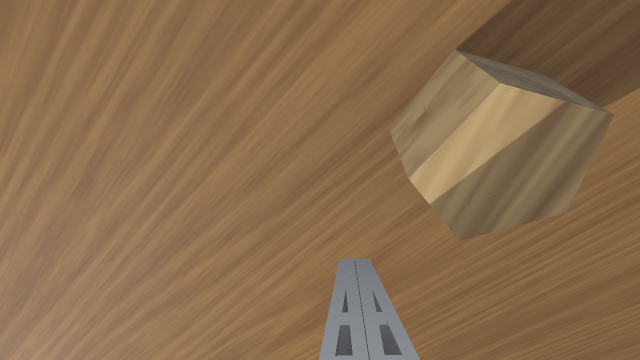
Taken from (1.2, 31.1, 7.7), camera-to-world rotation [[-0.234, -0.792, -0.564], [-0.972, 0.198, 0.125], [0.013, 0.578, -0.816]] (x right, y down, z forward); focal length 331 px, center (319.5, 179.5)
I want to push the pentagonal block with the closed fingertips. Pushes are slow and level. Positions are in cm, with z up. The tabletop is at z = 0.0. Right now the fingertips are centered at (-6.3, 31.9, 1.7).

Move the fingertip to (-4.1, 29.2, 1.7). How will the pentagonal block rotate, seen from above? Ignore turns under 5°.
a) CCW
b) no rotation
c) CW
b

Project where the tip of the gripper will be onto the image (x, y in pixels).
(450, 195)

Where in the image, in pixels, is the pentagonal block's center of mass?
(483, 145)

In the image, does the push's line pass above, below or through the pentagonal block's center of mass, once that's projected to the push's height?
Through it
